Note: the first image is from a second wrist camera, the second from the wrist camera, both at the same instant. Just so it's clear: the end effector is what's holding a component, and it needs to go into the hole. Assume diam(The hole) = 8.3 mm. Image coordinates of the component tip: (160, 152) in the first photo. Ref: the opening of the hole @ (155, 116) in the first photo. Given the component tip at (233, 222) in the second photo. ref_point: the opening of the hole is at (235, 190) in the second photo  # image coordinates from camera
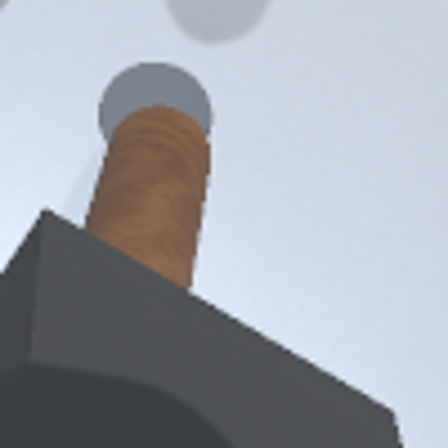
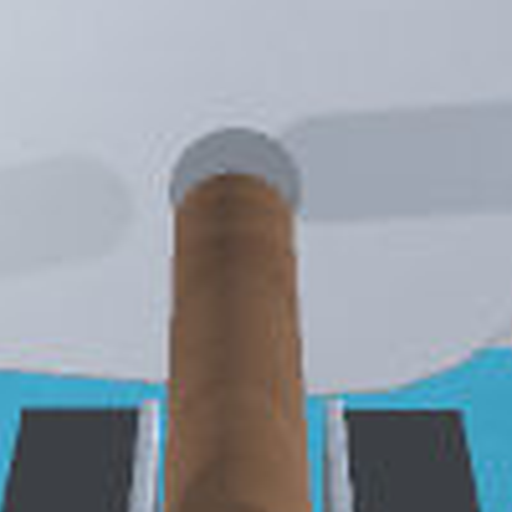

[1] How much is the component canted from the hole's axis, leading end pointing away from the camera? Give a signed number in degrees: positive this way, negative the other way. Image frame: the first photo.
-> 2.0

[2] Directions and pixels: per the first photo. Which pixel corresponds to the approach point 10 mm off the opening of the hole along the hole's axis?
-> (146, 161)

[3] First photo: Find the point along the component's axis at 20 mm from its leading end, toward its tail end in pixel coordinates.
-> (138, 244)

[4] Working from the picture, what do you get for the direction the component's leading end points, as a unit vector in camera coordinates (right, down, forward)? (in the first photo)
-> [0.09, -0.29, 0.95]

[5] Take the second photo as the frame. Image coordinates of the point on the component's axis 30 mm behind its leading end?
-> (236, 448)

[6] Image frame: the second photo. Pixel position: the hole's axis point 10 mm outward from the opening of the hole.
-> (240, 247)

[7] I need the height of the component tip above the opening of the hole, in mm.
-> 7.7 mm

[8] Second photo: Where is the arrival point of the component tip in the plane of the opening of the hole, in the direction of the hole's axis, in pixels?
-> (230, 178)

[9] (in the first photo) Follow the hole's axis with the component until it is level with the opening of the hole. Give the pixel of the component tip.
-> (166, 118)
